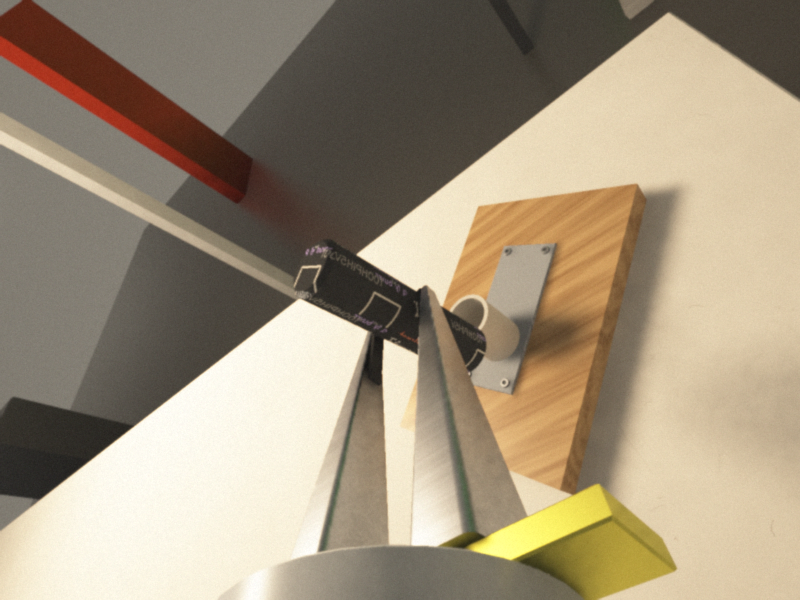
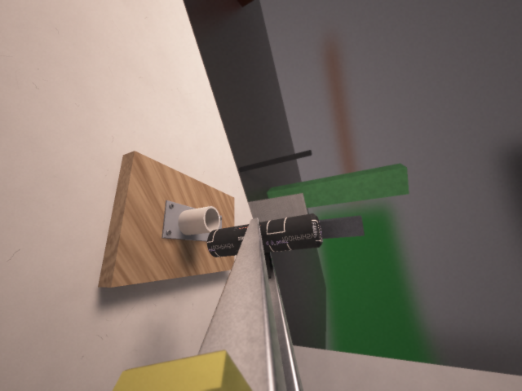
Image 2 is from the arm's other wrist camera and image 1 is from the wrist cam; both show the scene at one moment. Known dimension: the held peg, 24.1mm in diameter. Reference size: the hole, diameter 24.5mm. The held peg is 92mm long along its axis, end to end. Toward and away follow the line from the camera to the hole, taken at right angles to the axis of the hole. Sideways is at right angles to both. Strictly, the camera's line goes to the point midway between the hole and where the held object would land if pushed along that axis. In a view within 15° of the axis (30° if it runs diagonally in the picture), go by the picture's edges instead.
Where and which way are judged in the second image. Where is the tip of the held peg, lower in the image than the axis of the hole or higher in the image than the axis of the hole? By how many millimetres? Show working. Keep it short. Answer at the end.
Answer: Tip at (214, 243), hole at (212, 219)
Gap along the axis ≈ 23.3 mm
Pushed straight in, it lands at (194, 245)
Its miss has a component of 23.6 px down in the image
Scale that way ≈ 0.99 px/mm
Offset = 23.6 / 0.99 = 23.8 mm
Answer: 23.8 mm lower
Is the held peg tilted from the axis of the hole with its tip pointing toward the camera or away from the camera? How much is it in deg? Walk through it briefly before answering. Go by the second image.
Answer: Tip at (214, 243)
50 mm back along its center line: (264, 236)
If it were straight, that would be at (265, 239)
The difference has a component of 0.7 px toward the camera
At about 0.49 px/mm, that's 0.7 / 0.49 = 1.4 mm
Its back end leans asin(1.4 / 50) = 2° that way, so its tip points away from the camera
Answer: 2° away
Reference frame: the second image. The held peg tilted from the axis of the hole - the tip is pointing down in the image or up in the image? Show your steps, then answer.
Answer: Tip at (214, 243)
50 mm back along its center line: (264, 236)
If it were straight, that would be at (265, 239)
The difference has a component of 2.6 px up in the image
At about 1.28 px/mm, that's 2.6 / 1.28 = 2.0 mm
Its back end leans asin(2.0 / 50) = 2° that way, so its tip points down in the image
Answer: down
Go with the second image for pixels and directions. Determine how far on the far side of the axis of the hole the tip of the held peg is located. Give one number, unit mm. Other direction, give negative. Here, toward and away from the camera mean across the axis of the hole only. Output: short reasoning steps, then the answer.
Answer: The second image: tip at (214, 243), hole at (212, 219)
The first image: tip at (468, 351), hole at (466, 317)
Let g be the gap along the axis, d the offset away from the second image's camera, and s the offset downward in the second image
s ≈ 23.9 mm
In the second image it looks -0.6 mm out along the axis: 0.8 g + 0.6 d - 0.04 s = -0.6
In the first image it looks 12.9 mm across the axis (down is positive): -0.85 d - 0.53 s = 12.9
Solving: g = 23.0 mm, d = -30.1 mm
Answer: -30.1
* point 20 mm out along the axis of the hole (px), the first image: (445, 302)
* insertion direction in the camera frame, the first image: [0.66, 0.43, 0.61]
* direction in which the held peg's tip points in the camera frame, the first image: [0.70, 0.40, 0.59]
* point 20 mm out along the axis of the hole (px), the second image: (227, 216)
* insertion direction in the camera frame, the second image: [-0.91, 0.16, 0.38]
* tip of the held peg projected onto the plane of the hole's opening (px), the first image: (493, 367)
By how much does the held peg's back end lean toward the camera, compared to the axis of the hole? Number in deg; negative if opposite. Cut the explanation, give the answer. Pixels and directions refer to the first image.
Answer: -1
